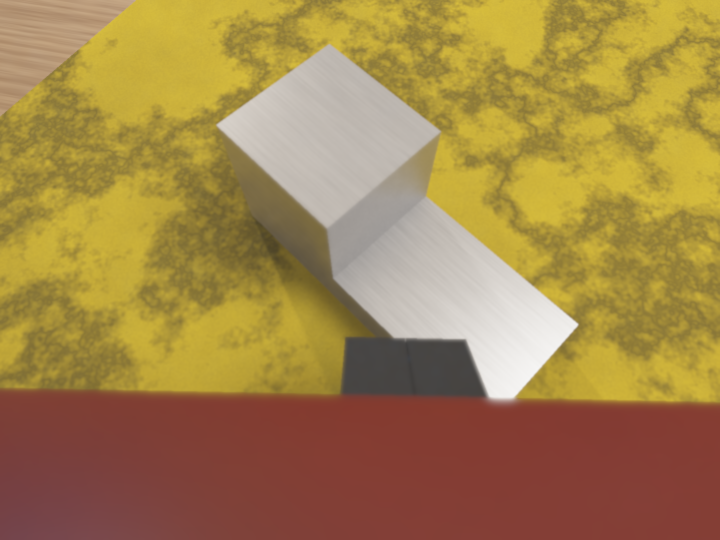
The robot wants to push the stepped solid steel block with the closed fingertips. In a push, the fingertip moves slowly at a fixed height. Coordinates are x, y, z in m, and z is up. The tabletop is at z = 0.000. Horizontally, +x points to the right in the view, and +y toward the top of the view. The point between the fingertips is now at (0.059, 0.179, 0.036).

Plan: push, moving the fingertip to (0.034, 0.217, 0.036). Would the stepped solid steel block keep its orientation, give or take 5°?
No
